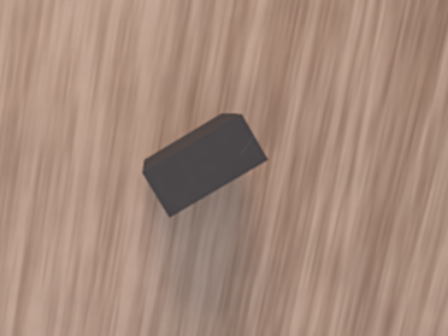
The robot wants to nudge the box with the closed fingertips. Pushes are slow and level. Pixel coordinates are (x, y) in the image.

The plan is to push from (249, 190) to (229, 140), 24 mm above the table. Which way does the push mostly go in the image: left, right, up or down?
up

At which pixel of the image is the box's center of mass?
(198, 159)

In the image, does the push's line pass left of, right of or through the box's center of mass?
Right of it

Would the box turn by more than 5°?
Yes.
